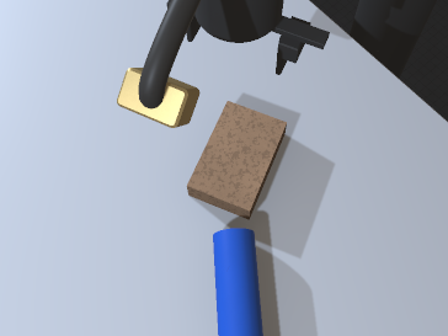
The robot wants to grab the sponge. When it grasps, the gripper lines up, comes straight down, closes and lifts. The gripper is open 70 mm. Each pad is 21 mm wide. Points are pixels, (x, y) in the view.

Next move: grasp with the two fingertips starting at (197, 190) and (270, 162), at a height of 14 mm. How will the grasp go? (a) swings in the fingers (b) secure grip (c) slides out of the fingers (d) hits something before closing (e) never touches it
d
